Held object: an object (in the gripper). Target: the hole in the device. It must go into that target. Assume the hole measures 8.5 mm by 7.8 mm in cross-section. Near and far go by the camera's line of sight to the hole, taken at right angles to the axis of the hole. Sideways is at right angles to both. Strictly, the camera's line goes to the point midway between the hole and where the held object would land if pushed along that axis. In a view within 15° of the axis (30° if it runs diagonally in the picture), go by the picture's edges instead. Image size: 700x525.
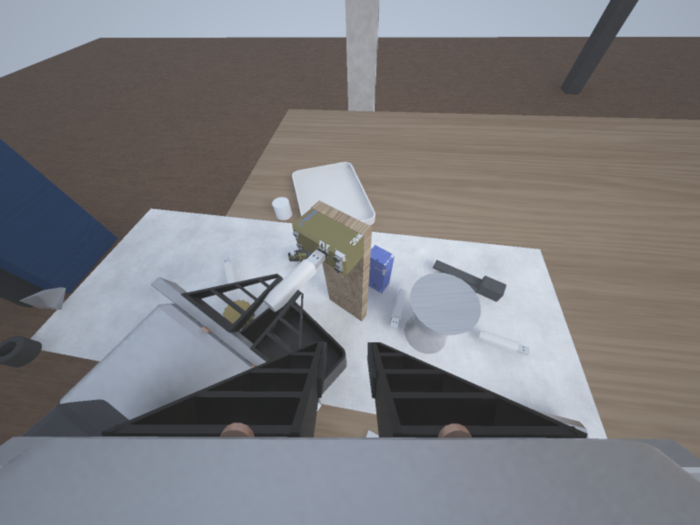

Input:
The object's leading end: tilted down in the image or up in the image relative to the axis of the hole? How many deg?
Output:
0.3 deg down
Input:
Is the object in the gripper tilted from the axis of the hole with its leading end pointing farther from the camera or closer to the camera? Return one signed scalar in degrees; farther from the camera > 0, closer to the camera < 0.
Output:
0.3
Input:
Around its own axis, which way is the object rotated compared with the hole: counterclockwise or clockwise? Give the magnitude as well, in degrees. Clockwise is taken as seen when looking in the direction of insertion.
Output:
Can't tell exactly from this view: somewhere between 32.0 deg clockwise and 10.0 deg counterclockwise. A closer look or another angle would help.
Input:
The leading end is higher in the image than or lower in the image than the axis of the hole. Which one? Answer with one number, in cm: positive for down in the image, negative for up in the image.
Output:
0.01
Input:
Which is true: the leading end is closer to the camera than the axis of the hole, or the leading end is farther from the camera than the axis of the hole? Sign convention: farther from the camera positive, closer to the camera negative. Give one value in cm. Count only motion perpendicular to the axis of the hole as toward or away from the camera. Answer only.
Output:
0.00
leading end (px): (321, 254)
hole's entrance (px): (322, 253)
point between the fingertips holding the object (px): (290, 284)
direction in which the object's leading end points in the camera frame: [0.60, -0.65, 0.46]
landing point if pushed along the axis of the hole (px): (322, 254)
